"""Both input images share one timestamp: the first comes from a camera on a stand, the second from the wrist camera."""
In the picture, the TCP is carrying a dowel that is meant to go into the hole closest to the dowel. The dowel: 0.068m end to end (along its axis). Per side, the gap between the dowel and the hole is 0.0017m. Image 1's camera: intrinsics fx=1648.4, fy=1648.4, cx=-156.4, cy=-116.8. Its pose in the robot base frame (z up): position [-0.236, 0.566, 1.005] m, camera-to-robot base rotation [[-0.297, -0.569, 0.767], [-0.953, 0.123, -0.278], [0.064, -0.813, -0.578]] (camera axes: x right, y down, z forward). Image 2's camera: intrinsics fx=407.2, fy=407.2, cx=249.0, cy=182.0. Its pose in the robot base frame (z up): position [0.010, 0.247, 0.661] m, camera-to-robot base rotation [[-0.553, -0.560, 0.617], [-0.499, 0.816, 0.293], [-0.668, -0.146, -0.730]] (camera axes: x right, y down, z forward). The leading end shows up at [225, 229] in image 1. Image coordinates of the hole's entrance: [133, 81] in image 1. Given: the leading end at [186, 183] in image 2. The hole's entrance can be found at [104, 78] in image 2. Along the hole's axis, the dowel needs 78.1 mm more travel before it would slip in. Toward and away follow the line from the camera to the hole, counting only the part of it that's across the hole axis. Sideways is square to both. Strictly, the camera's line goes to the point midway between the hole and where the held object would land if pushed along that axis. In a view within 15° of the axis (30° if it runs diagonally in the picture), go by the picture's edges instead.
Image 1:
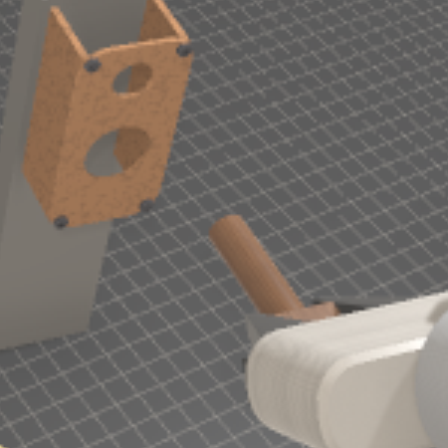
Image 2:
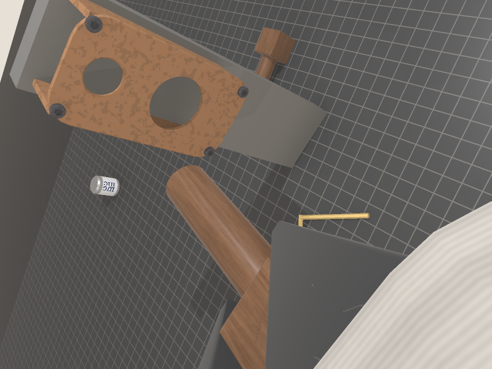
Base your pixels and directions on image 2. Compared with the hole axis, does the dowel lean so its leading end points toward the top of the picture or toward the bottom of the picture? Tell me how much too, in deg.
Down, 1°
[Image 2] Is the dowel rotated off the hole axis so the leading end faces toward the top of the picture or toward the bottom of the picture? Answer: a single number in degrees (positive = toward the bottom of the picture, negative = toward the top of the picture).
1
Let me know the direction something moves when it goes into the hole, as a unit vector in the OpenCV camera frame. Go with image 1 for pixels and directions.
[-0.30, -0.57, 0.77]
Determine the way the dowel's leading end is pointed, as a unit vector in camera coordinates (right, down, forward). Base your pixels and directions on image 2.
[-0.54, -0.55, 0.64]
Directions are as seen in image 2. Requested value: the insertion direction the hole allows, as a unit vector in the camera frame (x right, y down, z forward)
[-0.55, -0.56, 0.62]
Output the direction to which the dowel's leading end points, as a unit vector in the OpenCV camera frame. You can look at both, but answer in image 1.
[-0.31, -0.55, 0.78]
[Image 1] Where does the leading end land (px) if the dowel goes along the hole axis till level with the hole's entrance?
[130, 81]
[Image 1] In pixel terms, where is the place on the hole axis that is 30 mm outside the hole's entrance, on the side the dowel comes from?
[168, 134]
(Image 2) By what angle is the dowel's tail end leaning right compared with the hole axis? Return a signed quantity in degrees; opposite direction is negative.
-1
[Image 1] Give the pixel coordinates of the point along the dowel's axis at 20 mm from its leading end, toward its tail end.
[254, 270]
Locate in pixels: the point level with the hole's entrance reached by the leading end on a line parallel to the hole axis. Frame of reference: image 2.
[102, 81]
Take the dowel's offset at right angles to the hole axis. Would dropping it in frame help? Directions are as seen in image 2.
No
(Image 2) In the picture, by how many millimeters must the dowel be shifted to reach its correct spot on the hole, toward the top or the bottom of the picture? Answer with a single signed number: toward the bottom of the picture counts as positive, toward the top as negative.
-1 mm
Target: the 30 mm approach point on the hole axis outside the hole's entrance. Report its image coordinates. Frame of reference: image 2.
[130, 109]
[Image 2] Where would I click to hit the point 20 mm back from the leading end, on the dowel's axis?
[218, 223]
